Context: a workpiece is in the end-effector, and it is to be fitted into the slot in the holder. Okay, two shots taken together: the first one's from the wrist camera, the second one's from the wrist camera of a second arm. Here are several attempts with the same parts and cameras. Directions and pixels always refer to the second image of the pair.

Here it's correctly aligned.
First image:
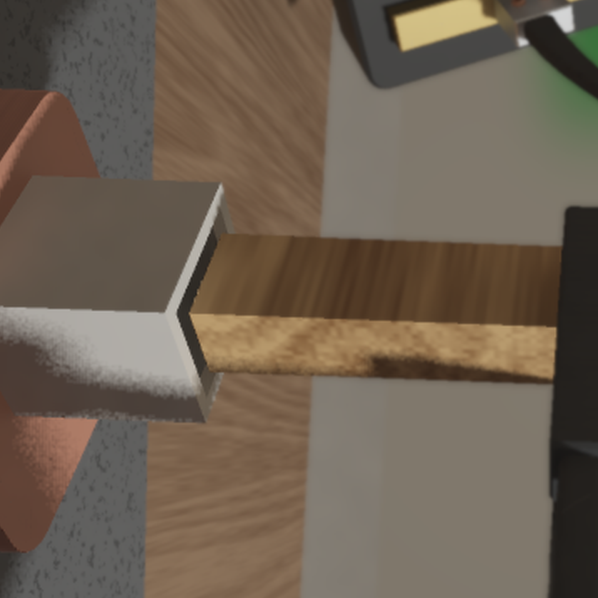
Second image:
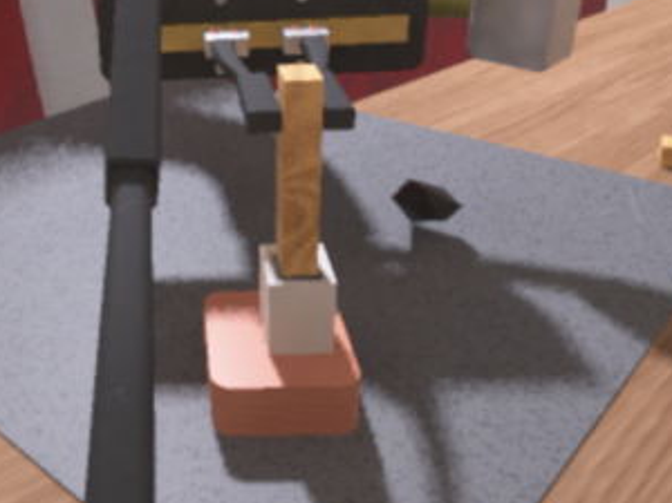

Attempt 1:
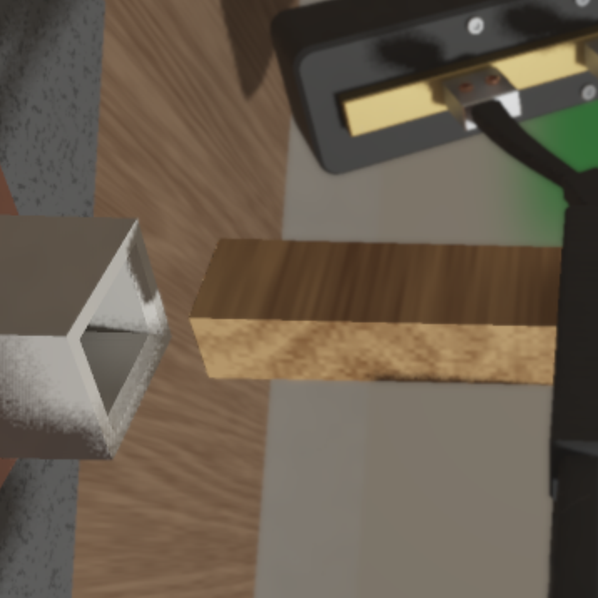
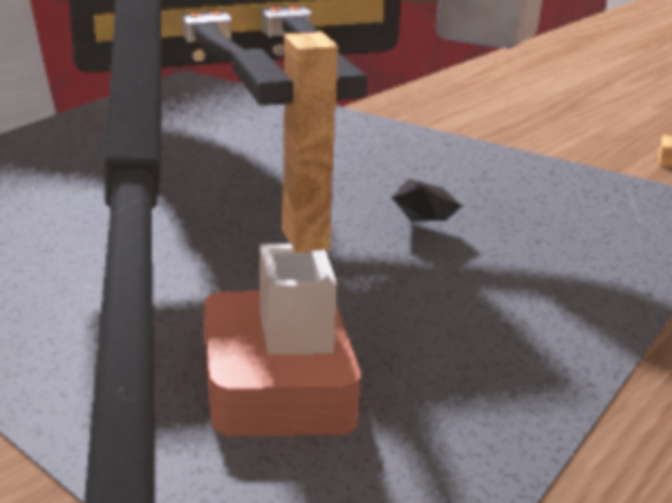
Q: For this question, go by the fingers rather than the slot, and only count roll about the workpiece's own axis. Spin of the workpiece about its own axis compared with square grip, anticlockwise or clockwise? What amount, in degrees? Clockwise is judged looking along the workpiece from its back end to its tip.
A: clockwise, 1°
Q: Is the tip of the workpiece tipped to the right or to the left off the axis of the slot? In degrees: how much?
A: 0°
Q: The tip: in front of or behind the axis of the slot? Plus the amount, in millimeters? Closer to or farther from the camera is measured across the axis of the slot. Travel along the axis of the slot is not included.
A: in front, 3.7 mm
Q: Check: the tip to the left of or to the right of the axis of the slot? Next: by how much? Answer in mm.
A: right, 2.8 mm

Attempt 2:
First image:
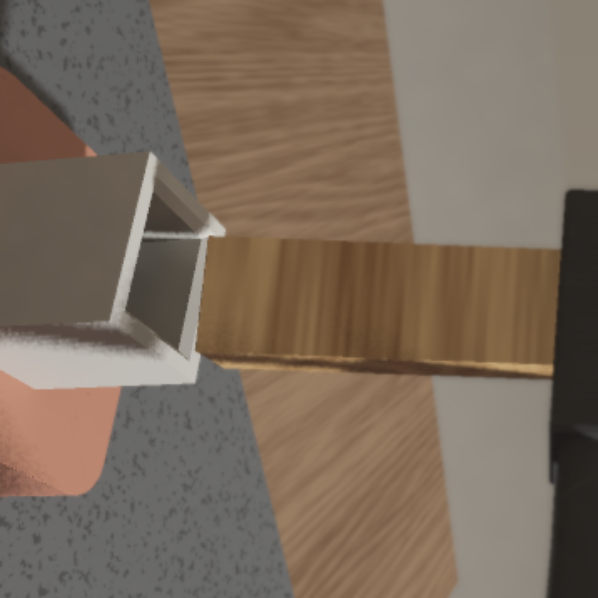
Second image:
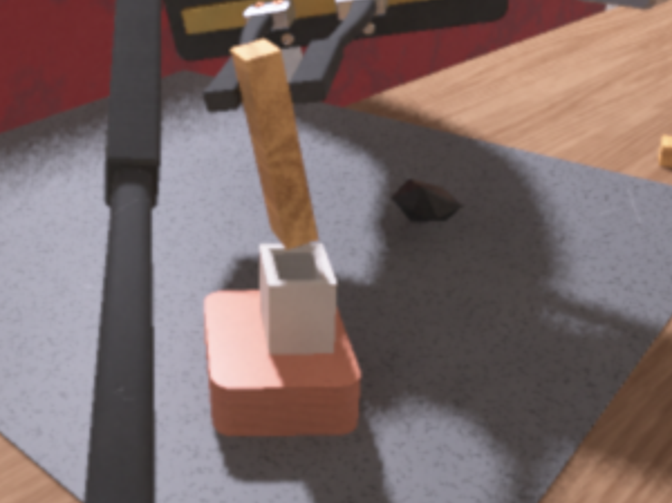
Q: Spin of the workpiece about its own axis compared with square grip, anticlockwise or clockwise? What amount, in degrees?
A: anticlockwise, 31°
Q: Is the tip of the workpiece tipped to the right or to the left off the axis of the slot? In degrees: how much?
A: right, 11°
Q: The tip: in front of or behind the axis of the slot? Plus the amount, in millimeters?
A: behind, 5.5 mm
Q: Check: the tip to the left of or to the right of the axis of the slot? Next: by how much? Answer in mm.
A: left, 0.8 mm

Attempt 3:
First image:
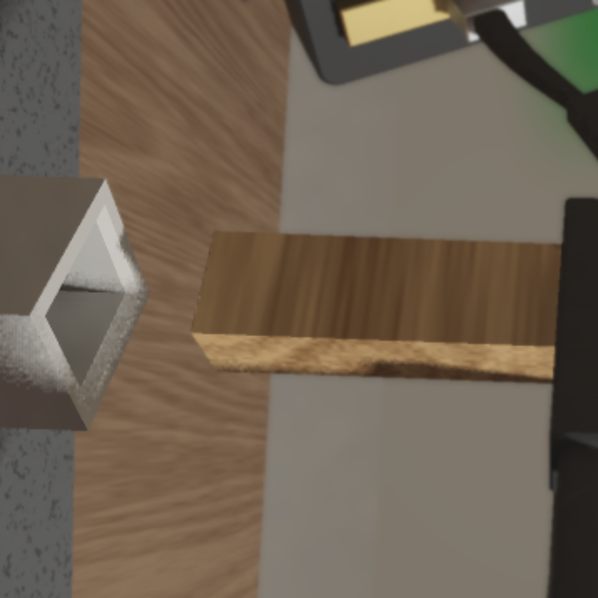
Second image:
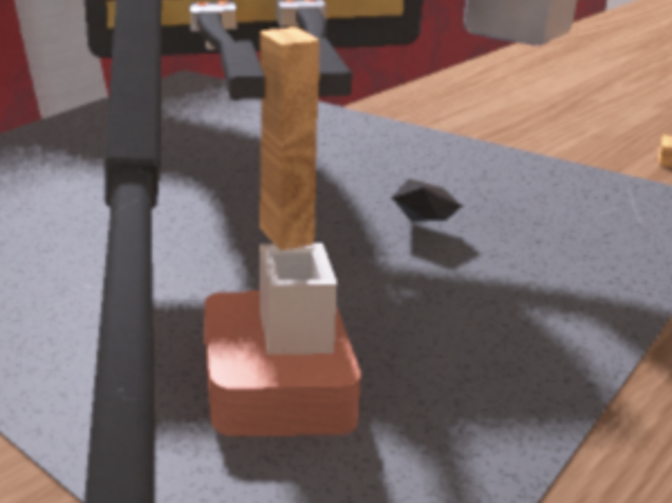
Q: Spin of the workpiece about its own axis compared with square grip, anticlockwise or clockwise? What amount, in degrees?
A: anticlockwise, 16°
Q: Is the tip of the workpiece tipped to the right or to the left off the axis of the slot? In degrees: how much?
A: 0°
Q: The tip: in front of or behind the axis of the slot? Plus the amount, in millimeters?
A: in front, 5.9 mm
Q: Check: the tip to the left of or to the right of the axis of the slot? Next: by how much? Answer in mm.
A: left, 3.2 mm

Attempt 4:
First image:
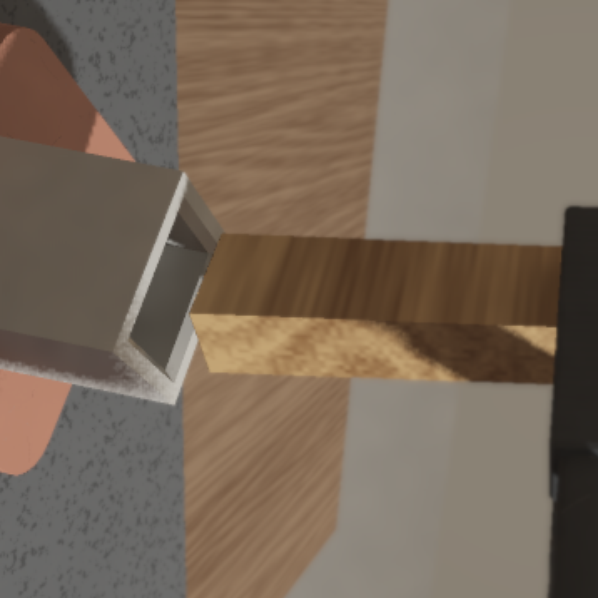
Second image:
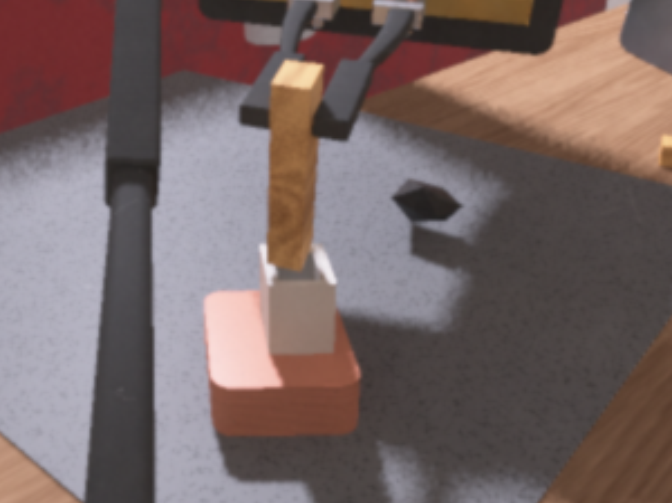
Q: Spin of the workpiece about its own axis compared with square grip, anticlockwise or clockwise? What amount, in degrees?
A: 0°
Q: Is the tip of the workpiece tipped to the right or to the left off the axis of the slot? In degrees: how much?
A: left, 1°
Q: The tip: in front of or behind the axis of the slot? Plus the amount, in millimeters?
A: in front, 0.8 mm
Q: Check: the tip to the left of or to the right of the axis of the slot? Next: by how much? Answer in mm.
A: left, 2.1 mm

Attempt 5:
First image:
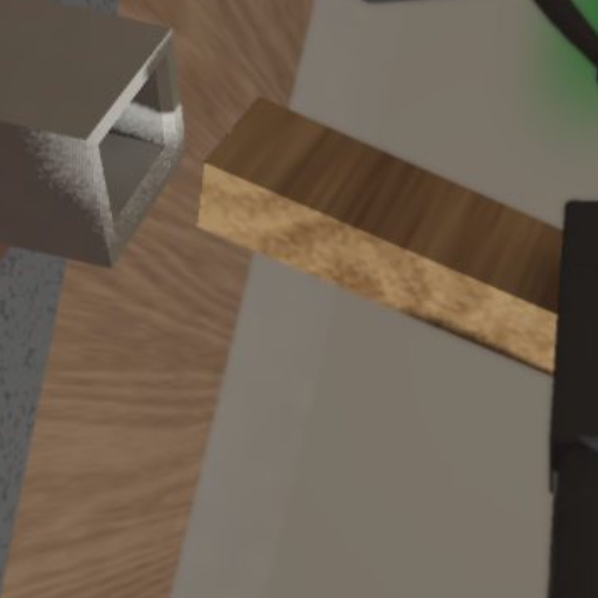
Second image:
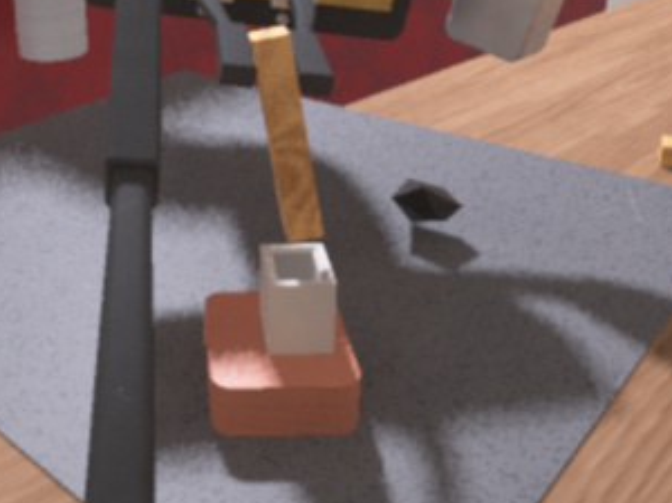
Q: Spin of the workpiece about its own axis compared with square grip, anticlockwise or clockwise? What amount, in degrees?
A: clockwise, 2°
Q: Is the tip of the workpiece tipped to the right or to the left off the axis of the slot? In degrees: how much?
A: right, 10°
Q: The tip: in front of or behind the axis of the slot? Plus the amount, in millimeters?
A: behind, 1.1 mm
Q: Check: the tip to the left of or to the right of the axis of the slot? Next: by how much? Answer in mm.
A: right, 1.8 mm
